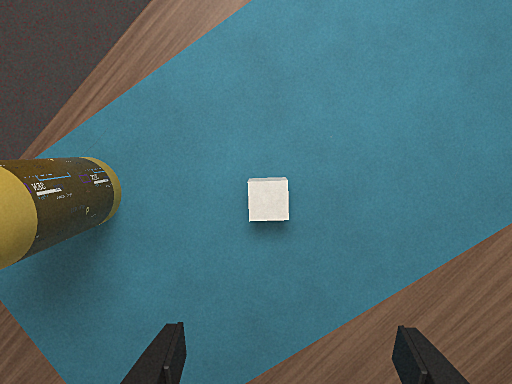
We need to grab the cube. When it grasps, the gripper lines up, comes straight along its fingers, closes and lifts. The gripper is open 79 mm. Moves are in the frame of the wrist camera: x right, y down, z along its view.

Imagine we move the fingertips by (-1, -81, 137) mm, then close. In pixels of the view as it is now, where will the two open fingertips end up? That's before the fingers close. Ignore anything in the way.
(220, 160) and (320, 160)

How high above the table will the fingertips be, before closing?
24 mm

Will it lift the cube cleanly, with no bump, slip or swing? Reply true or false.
false
